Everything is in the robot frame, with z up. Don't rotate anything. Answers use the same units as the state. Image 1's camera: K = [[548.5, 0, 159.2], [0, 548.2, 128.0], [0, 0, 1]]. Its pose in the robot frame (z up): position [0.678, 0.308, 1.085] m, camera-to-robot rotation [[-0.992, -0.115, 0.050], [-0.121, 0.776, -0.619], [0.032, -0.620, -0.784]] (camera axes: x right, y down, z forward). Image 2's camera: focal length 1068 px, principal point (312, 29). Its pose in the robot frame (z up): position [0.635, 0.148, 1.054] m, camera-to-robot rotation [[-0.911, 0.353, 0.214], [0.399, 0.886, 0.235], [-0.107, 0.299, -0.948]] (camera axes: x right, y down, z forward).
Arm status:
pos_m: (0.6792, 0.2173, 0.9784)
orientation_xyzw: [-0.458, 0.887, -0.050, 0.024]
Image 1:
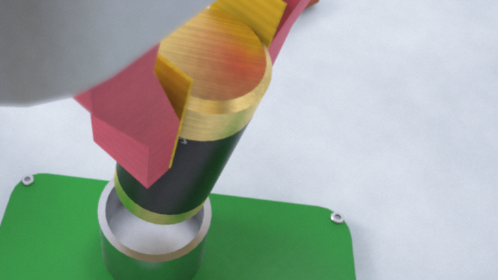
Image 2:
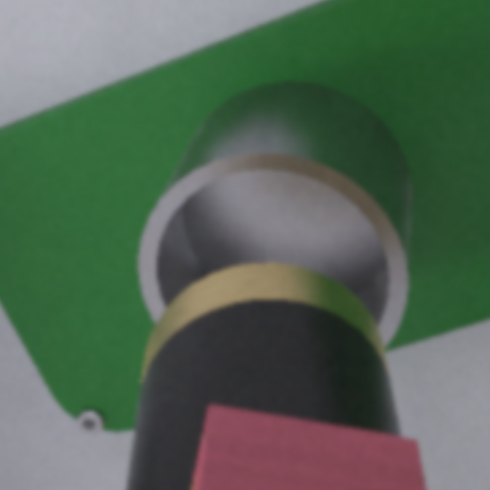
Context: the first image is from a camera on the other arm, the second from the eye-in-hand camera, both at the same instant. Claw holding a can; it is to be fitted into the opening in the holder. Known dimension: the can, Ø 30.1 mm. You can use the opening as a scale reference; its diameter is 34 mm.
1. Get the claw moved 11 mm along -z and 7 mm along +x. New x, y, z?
(0.6862, 0.2173, 0.9674)
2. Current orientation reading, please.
[-0.458, 0.887, -0.050, 0.024]
